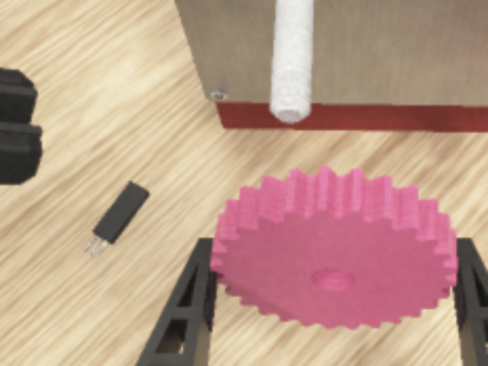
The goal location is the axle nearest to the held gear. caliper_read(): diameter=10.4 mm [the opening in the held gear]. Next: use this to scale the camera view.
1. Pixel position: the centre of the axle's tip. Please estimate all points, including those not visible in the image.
[289, 116]

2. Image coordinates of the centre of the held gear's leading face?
[335, 241]

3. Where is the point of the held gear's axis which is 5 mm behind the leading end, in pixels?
[334, 260]

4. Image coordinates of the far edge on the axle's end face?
[290, 122]

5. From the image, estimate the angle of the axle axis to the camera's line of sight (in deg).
57

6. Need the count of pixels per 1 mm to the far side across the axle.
2.3

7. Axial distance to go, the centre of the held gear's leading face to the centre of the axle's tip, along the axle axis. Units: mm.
33.9 mm

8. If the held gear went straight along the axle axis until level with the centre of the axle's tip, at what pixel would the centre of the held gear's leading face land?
[337, 114]

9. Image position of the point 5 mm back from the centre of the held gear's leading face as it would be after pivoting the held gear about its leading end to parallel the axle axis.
[335, 262]

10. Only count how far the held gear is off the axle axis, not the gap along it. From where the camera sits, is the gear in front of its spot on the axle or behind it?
in front

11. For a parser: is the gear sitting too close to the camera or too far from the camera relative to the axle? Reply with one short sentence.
It is too close to the camera.

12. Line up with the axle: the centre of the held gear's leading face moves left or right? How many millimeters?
11.9 mm left

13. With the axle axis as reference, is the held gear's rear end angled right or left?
left

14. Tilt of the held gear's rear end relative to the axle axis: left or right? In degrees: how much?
3° left

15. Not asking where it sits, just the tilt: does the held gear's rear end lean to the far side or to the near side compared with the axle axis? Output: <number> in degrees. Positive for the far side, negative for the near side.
-10

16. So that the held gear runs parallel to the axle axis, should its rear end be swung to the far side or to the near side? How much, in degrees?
10° to the far side
